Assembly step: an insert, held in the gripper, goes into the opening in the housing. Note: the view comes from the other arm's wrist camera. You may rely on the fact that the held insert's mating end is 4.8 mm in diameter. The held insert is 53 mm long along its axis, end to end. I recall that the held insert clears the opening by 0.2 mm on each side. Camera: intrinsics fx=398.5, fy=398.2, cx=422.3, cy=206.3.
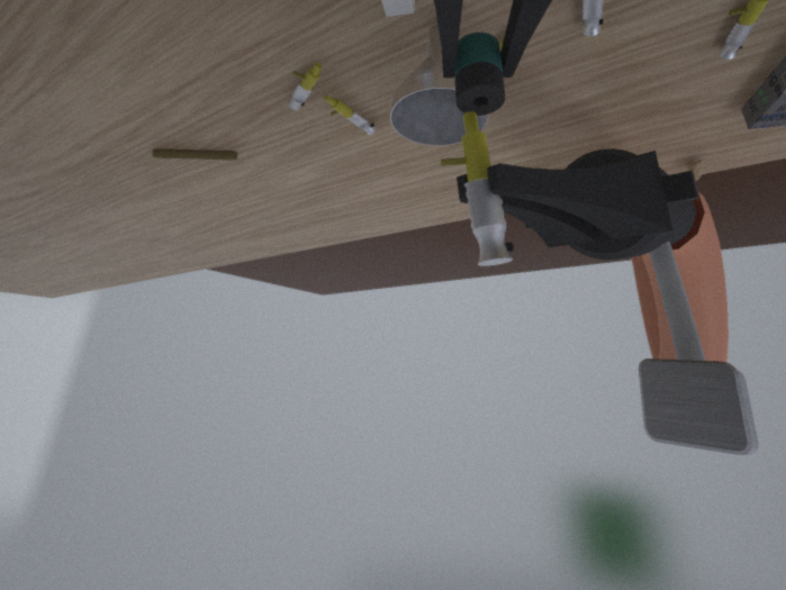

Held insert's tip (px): [469, 115]
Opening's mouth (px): [480, 101]
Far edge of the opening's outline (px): [480, 106]
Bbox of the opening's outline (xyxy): [473, 97, 488, 106]
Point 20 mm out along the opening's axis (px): [484, 151]
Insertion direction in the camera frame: [-0.01, -0.92, 0.38]
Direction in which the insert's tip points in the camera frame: [-0.11, -0.94, 0.32]
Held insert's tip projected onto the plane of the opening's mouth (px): [469, 108]
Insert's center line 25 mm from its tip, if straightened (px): [473, 178]

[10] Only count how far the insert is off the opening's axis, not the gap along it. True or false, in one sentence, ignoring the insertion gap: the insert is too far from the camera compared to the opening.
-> True, it is too far from the camera.

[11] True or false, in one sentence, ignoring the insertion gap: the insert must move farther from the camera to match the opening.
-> False, it must not move farther from the camera.

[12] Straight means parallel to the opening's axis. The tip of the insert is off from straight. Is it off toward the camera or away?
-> toward

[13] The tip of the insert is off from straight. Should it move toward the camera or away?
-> away
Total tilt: 6.9°
